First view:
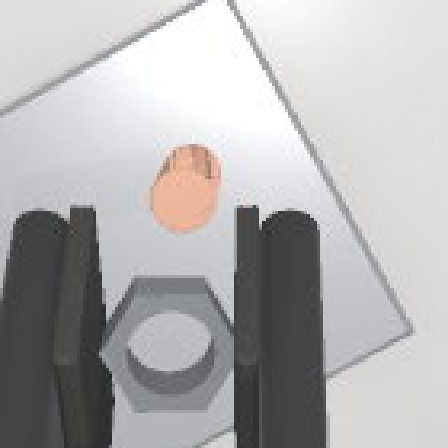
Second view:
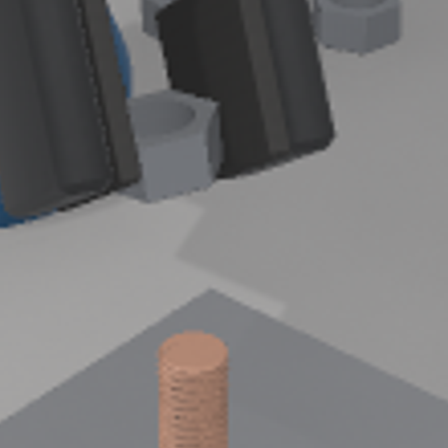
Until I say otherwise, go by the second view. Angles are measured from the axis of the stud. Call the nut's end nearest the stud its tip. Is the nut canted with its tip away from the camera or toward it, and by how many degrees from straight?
Tip toward the camera, 4°
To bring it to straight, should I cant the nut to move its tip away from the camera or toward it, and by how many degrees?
Tip away from the camera, 4°
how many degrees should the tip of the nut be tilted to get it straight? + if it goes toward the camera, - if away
-4°
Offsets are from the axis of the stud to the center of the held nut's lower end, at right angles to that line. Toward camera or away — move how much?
8.8 mm toward the camera.
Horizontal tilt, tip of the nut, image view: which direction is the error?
Right
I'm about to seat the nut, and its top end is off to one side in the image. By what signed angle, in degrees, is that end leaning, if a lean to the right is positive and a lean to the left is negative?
-7°
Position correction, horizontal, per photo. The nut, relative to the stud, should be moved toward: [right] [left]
Right
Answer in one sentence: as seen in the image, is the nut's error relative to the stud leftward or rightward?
Its error is leftward.
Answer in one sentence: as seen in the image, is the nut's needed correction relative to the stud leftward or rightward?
Its needed correction is rightward.
